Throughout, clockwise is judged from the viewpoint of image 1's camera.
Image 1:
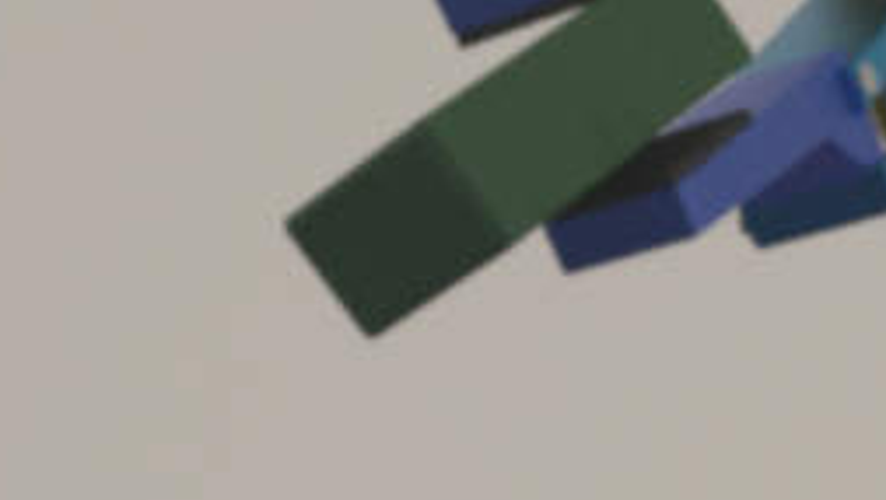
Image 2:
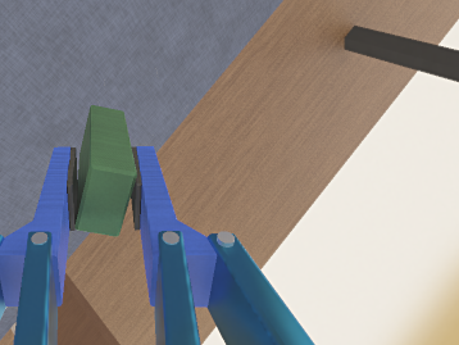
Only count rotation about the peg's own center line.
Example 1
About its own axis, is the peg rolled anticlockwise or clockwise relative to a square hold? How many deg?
anticlockwise, 13°
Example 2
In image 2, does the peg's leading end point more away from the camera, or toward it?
away
